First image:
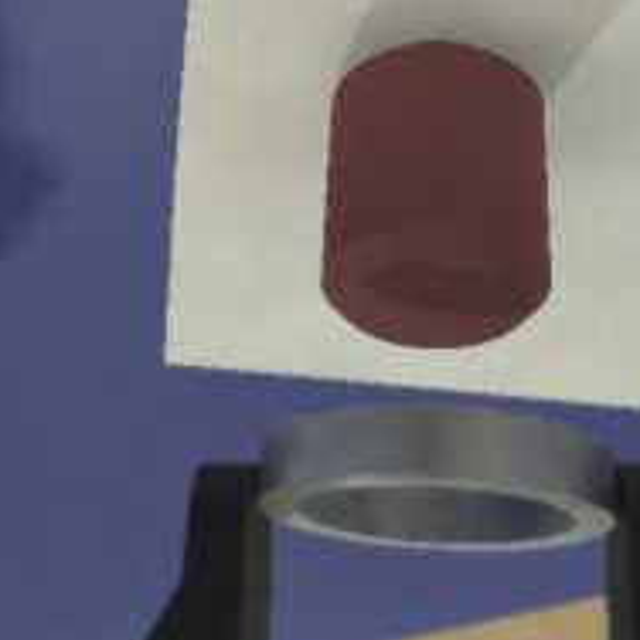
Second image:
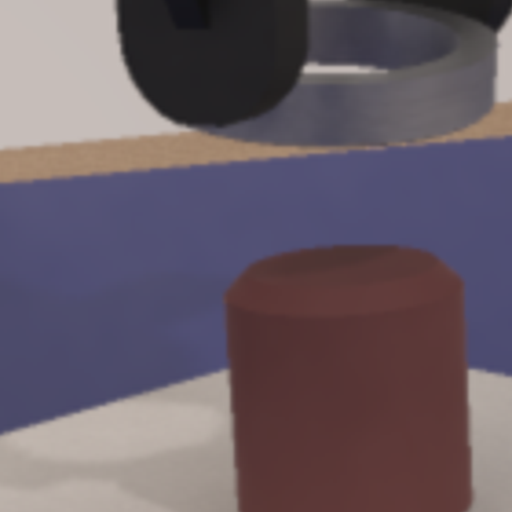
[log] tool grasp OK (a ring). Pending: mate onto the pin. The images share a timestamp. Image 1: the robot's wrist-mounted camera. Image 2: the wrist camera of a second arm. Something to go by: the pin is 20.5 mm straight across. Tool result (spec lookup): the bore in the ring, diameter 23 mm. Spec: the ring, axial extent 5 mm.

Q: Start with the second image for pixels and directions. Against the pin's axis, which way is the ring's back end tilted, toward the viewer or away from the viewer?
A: toward
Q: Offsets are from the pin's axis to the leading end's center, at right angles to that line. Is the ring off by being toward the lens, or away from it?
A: Away from the lens, 1.2 mm.
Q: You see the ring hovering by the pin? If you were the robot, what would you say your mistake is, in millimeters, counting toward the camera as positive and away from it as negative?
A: -1.2 mm
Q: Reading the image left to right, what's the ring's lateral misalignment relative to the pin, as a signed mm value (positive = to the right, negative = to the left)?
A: -1.0 mm
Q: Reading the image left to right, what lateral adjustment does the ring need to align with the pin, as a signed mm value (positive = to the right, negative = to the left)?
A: +1.0 mm
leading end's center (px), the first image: [439, 452]
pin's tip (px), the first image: [436, 307]
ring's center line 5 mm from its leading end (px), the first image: [436, 511]
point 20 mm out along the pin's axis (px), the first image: [434, 521]
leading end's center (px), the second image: [320, 99]
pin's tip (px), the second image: [341, 265]
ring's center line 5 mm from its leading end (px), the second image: [322, 43]
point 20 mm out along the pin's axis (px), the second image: [328, 37]
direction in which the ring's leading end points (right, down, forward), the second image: [0.04, 0.93, 0.36]
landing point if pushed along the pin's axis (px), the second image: [329, 263]
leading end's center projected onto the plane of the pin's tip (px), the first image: [440, 299]
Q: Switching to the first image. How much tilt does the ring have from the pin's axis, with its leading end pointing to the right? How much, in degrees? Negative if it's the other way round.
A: 3
